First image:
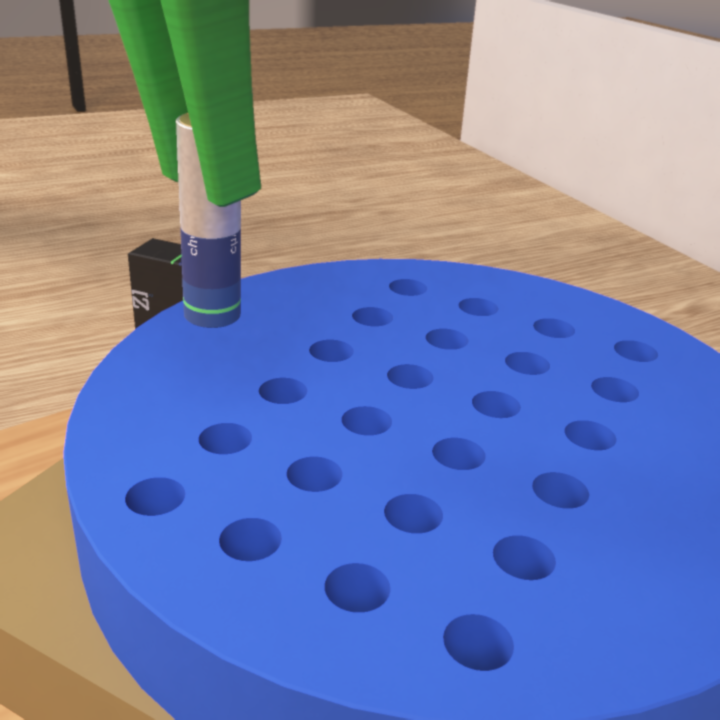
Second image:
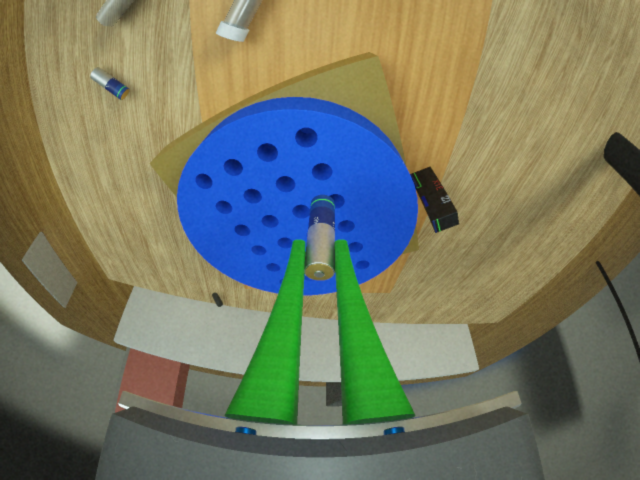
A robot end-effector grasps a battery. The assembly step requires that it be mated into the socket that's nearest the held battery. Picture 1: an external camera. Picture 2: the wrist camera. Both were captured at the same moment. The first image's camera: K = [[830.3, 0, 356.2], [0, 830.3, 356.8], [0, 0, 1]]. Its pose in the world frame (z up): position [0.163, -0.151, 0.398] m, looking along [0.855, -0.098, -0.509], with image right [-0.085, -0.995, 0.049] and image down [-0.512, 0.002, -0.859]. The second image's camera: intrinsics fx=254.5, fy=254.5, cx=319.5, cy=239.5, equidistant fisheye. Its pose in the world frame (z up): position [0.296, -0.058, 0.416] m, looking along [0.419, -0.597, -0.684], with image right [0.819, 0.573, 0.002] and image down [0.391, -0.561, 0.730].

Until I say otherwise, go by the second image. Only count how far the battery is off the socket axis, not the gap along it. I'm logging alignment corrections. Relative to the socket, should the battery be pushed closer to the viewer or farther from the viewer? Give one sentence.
It should be pushed farther from the viewer.
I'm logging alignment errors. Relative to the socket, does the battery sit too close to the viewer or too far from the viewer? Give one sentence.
It sits too close to the viewer.
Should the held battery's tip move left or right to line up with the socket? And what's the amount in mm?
0 mm
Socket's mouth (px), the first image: [225, 438]
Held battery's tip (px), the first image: [212, 314]
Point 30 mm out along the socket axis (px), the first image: [221, 345]
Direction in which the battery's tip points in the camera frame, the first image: [-0.08, 0.84, 0.53]
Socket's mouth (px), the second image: [322, 172]
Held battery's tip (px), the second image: [322, 203]
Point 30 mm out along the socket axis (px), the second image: [322, 196]
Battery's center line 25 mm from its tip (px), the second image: [321, 233]
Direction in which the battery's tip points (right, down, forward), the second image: [0.04, -0.73, 0.68]
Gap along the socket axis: 40 mm
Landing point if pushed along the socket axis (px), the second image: [322, 169]
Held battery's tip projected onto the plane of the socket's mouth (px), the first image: [218, 440]
